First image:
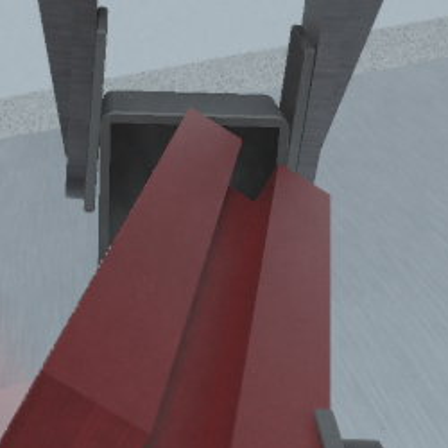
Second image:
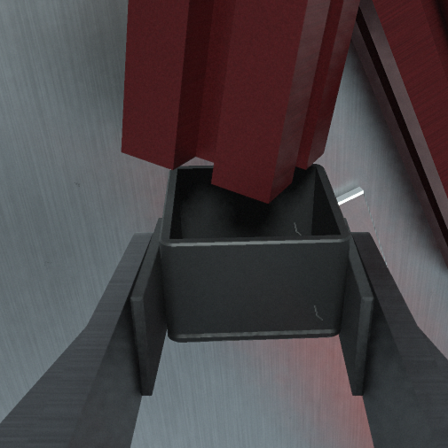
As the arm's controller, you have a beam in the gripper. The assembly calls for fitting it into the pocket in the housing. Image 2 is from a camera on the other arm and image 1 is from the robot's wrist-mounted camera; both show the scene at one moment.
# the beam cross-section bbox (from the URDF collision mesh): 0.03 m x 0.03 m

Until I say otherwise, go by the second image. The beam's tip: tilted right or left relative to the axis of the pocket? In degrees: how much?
9 deg left
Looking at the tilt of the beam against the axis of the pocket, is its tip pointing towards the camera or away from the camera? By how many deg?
0 deg
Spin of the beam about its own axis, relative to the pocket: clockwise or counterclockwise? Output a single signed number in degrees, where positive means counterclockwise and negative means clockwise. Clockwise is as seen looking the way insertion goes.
-28
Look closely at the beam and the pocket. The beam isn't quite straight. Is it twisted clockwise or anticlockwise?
clockwise
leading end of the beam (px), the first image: (217, 221)
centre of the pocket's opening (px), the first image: (190, 209)
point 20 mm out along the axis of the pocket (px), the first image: (196, 238)
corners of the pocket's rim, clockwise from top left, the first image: (110, 122), (279, 127), (266, 290), (107, 286)
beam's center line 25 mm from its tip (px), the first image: (205, 259)
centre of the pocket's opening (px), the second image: (251, 198)
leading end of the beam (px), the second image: (229, 152)
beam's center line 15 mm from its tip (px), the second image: (240, 77)
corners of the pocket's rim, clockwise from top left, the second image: (177, 168), (315, 166), (341, 234), (169, 239)
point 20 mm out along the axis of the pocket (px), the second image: (251, 104)
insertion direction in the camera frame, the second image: [-0.01, 0.85, 0.53]
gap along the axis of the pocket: 10 mm
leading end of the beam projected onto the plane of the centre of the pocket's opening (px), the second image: (230, 200)
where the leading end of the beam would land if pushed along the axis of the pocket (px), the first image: (213, 206)
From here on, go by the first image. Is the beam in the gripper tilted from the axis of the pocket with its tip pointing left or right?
right
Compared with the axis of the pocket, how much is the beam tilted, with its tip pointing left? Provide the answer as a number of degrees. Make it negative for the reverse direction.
-8
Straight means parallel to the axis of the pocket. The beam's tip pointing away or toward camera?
away
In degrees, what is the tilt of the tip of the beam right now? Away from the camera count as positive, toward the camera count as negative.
+3°
